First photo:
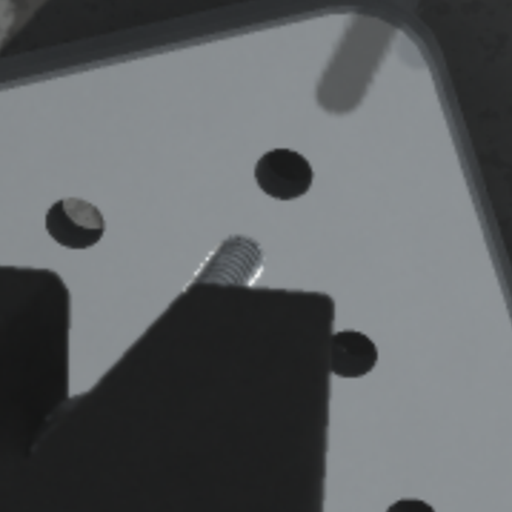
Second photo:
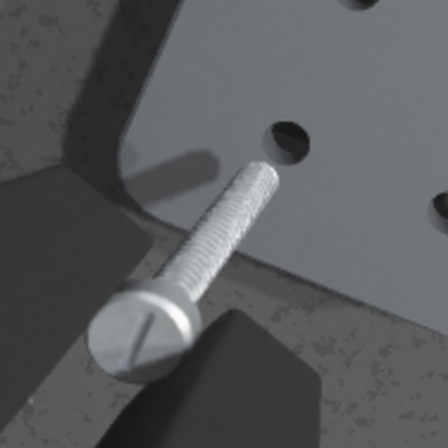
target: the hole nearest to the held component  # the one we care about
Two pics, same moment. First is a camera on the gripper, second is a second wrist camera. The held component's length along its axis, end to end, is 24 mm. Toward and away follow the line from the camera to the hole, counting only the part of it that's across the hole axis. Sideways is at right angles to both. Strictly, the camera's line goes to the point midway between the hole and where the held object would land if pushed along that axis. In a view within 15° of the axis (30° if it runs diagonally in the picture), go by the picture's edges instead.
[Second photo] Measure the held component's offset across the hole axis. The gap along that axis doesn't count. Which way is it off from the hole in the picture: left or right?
Right
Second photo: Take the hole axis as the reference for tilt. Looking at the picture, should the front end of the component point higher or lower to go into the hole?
lower
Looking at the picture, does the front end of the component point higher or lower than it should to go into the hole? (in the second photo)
higher
